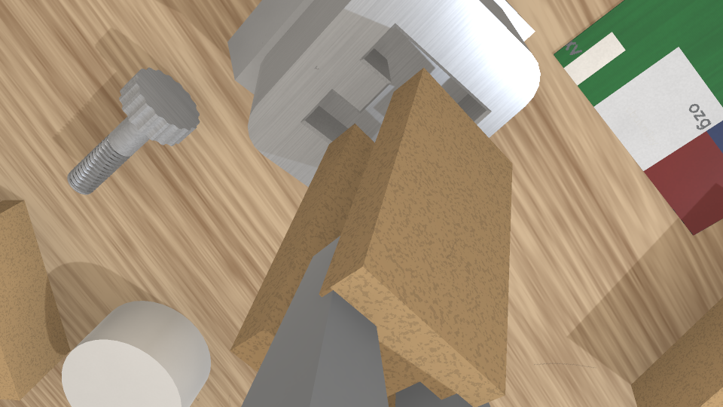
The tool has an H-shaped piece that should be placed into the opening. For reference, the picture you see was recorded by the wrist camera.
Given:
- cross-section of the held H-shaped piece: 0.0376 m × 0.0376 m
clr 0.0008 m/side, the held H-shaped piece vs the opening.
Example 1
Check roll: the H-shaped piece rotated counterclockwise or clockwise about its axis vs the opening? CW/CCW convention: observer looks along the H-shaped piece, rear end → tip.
clockwise

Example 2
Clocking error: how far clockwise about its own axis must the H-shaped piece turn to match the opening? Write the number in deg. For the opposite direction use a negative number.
-2

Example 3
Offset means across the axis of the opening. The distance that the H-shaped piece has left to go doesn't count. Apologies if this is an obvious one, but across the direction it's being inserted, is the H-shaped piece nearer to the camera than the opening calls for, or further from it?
further

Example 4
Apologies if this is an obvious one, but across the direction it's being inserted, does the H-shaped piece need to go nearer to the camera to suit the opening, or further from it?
nearer

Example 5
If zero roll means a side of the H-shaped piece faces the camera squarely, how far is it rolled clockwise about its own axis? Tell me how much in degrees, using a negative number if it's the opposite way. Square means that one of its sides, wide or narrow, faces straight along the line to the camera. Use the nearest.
36

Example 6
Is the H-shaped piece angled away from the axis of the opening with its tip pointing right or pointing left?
right

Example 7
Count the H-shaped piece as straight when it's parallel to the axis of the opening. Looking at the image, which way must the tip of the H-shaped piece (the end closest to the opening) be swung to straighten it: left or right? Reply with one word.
left
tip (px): (418, 153)
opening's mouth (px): (396, 116)
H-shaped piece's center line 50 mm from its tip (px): (389, 266)
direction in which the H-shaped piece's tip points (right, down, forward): [0.20, -0.58, 0.79]
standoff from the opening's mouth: 15.2 mm
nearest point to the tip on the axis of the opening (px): (400, 141)
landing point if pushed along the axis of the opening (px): (413, 128)
